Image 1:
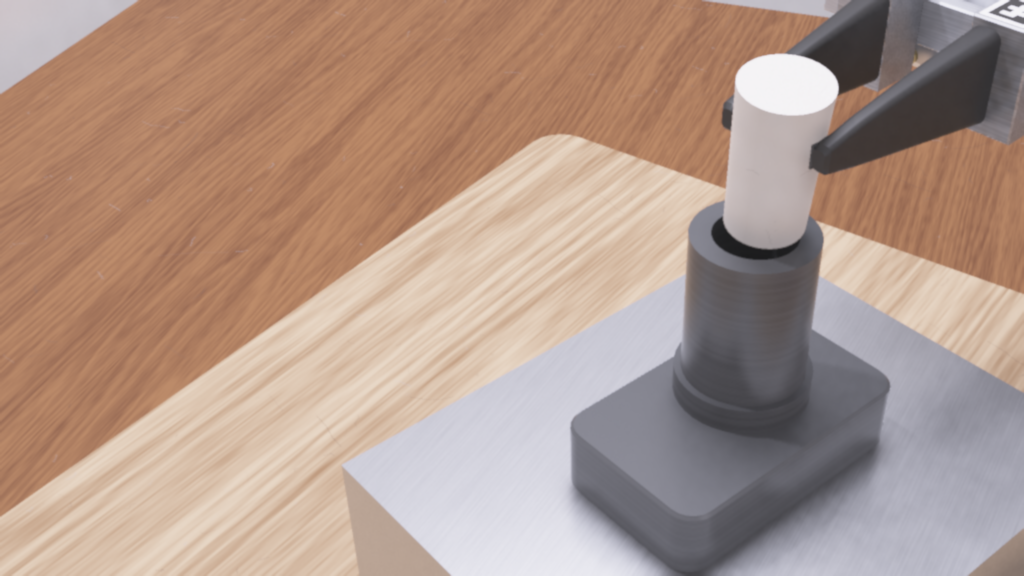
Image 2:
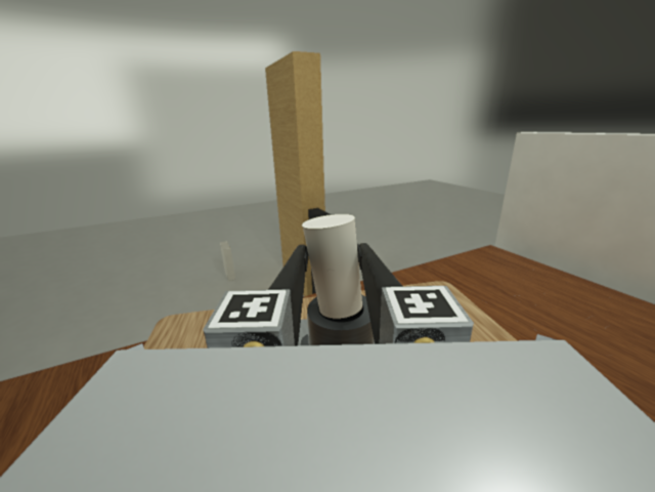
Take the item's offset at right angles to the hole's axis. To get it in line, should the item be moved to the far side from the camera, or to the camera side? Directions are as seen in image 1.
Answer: To the camera side, 2.2 mm.
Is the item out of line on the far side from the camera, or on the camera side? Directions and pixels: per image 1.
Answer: On the far side from the camera, 2.2 mm.
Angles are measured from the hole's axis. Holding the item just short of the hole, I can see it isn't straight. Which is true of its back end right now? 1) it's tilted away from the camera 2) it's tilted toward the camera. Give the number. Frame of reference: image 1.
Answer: 2
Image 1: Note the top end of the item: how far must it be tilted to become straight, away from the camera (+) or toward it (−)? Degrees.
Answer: 8.0°
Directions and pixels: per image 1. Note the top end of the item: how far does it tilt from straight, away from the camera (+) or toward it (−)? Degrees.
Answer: -8.0°
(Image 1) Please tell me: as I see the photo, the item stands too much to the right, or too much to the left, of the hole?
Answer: Too much to the right
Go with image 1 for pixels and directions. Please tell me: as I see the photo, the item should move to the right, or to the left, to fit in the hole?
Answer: To the left
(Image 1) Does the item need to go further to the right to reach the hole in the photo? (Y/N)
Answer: N
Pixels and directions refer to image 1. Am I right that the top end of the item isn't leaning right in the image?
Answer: No
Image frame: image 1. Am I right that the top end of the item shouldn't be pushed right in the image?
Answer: Yes
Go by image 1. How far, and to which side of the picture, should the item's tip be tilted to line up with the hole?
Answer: 2.4° to the right
